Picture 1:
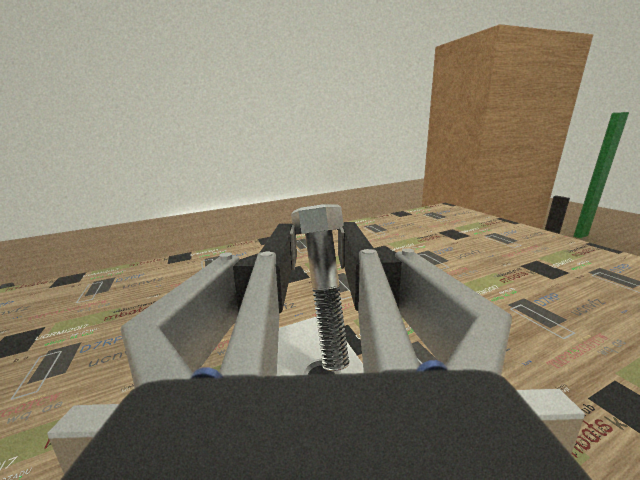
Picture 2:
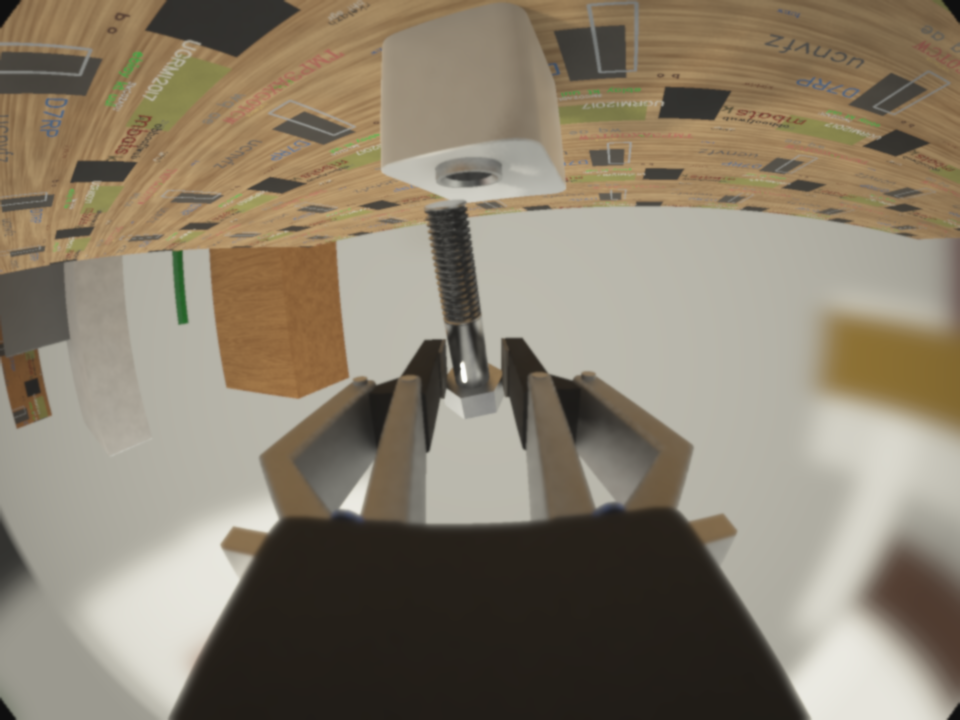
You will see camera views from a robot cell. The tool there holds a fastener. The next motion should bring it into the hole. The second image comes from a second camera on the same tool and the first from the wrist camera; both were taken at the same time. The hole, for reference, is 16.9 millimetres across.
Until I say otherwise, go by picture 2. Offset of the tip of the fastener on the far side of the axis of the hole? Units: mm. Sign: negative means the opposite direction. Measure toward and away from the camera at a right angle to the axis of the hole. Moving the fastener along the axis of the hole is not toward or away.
-2.0

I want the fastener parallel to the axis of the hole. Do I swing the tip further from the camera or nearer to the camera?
further

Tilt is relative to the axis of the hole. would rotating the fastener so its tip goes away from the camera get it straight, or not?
yes

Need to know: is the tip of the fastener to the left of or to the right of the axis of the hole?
left

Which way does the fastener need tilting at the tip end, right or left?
Right

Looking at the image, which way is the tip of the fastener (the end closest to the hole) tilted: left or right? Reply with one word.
left

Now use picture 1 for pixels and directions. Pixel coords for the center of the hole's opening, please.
x=321, y=374

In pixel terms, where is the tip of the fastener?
x=336, y=364

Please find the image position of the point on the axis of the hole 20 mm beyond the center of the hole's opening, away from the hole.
x=319, y=347

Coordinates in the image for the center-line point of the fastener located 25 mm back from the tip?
x=330, y=321

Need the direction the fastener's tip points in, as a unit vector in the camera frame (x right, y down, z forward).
[0.13, 0.99, 0.02]

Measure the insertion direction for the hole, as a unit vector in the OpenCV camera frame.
[0.05, 0.92, 0.38]

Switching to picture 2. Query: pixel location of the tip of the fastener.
x=445, y=203

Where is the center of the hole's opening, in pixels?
x=469, y=179

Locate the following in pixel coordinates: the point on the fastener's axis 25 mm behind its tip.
x=454, y=268

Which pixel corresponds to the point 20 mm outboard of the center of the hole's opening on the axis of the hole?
x=472, y=232

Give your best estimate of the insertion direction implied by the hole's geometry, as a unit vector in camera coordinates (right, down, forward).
[-0.06, -0.97, -0.22]

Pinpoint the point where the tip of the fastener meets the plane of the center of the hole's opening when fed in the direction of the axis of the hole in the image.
x=443, y=179

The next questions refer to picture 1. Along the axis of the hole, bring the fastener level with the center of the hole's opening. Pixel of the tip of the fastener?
x=336, y=376

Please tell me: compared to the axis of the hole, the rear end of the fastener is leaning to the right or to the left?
left

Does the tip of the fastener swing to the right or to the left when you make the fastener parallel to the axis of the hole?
left

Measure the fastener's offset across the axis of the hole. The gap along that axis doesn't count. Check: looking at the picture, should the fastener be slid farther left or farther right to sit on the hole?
Farther left
